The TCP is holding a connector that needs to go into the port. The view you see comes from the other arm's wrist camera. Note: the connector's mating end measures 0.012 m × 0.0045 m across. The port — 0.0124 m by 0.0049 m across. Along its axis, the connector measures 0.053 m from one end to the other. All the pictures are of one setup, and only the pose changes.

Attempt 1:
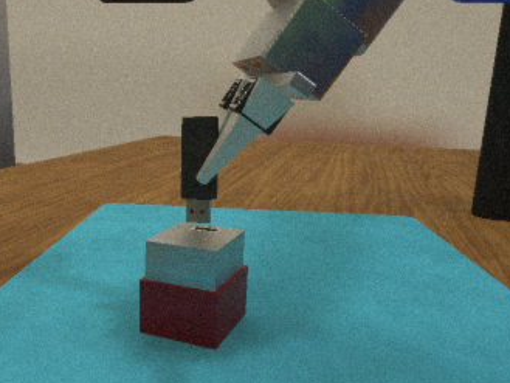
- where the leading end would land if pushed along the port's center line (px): (198,227)

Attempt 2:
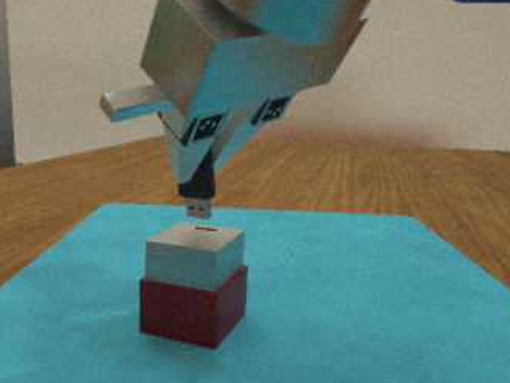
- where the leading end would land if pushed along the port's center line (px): (199,229)

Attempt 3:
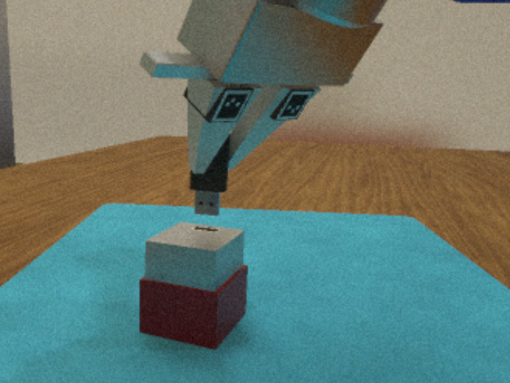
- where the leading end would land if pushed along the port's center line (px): (206,229)
